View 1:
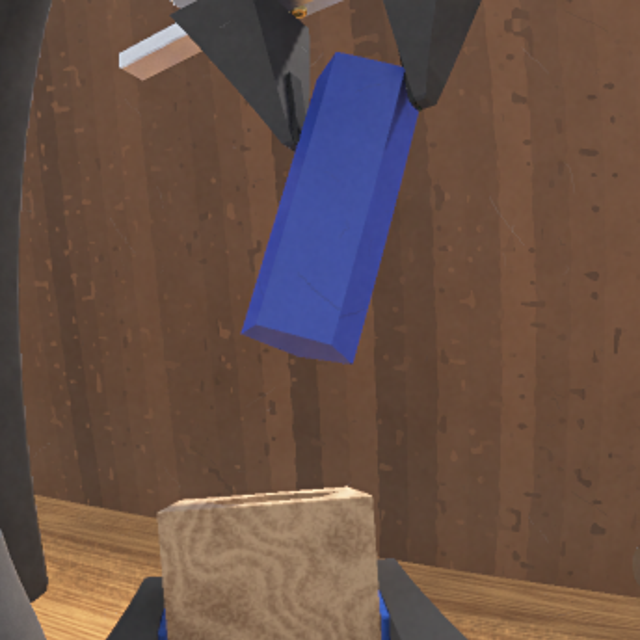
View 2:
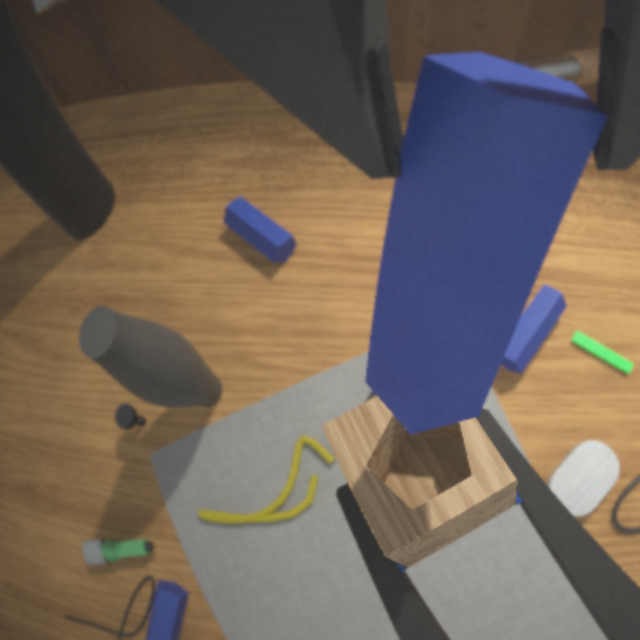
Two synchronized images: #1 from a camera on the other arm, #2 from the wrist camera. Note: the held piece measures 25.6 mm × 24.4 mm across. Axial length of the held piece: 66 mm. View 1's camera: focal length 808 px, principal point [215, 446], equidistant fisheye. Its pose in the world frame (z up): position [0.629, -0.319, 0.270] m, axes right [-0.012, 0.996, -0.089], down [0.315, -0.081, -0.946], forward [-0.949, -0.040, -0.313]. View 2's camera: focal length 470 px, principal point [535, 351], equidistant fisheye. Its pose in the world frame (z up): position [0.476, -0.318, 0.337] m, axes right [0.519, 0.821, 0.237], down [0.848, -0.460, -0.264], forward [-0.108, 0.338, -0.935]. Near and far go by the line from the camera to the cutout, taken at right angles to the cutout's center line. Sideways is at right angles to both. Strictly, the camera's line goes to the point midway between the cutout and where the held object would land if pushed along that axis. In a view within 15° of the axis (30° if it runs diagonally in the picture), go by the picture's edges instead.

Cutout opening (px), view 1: [271, 498]
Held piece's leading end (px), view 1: [295, 345]
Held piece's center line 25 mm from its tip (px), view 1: [325, 238]
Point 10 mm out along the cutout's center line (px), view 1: [267, 451]
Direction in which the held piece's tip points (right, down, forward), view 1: [-0.28, 0.96, -0.03]
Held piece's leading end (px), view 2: [426, 385]
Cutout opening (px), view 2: [420, 454]
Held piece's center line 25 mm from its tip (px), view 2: [449, 298]
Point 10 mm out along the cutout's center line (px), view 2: [413, 441]
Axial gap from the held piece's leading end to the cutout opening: 32.2 mm
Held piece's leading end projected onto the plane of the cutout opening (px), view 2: [443, 439]
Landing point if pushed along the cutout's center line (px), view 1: [308, 494]
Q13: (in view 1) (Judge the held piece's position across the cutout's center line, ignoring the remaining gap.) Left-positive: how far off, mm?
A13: -7.9 mm
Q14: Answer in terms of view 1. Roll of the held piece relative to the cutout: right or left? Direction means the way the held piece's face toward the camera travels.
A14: Left
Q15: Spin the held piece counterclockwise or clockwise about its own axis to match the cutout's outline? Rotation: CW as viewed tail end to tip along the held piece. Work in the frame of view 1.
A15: Counterclockwise
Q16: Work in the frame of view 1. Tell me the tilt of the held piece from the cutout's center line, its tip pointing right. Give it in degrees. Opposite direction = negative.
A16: -20.9
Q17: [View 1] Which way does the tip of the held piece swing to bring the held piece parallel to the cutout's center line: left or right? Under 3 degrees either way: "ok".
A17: Right
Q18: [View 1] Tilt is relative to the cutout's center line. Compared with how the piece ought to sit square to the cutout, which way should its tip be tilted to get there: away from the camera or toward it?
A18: Away from the camera
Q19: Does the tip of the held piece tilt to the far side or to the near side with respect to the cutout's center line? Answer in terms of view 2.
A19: Near side
